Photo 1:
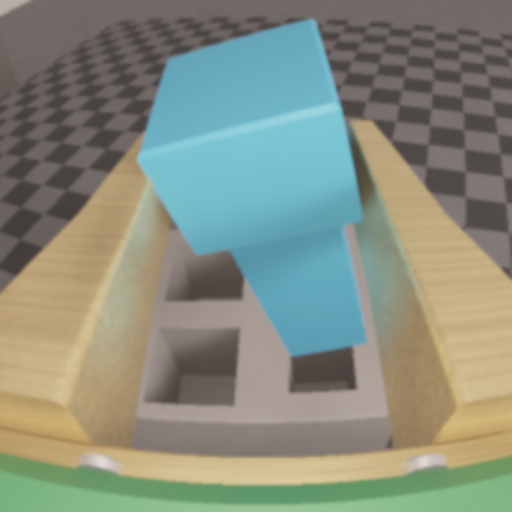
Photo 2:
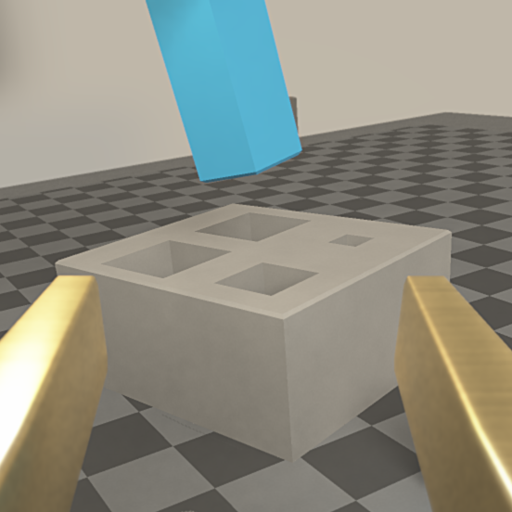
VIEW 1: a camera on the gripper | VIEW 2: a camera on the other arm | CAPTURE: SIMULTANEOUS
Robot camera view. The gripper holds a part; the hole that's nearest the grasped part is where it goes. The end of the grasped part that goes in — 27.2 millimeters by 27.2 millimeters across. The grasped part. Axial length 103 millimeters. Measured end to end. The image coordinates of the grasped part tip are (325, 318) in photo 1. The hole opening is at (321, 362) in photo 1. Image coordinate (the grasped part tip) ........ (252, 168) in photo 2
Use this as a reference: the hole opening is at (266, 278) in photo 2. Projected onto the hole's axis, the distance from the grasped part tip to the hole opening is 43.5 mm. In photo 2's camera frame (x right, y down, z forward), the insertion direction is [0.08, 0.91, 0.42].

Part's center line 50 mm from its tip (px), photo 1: (294, 235)
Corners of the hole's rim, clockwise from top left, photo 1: (288, 336), (351, 333), (357, 389), (288, 393)
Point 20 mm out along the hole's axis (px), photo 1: (321, 339)
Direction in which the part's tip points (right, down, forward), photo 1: [0.28, 0.71, 0.65]
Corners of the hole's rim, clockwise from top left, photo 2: (213, 283), (262, 262), (319, 273), (271, 295)
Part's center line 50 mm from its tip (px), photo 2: (211, 23)
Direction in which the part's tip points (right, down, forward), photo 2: [0.27, 0.89, 0.36]
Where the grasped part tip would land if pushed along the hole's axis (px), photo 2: (260, 282)
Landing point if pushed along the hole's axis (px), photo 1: (325, 372)
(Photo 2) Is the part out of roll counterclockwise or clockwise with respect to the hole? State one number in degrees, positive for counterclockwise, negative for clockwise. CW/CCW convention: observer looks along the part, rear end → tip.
2
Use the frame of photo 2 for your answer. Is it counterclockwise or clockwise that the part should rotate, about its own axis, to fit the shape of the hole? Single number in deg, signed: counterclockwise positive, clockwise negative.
-2
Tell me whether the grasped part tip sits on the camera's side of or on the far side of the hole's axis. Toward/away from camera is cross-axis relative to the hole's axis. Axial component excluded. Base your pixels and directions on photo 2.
Camera's side
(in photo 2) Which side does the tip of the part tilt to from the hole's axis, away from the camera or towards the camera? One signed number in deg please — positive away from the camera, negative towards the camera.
-2
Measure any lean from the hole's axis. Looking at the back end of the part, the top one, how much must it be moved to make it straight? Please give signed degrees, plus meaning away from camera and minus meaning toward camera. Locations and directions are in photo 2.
-2°
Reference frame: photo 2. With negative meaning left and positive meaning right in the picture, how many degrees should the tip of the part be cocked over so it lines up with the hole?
-11°
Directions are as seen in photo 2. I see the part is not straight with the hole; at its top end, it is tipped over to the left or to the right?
It is tipped to the left.
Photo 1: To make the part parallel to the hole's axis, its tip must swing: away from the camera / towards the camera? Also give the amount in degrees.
Towards, 6°
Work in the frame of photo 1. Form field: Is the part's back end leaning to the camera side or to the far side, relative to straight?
The back end leans 6° to the camera side.
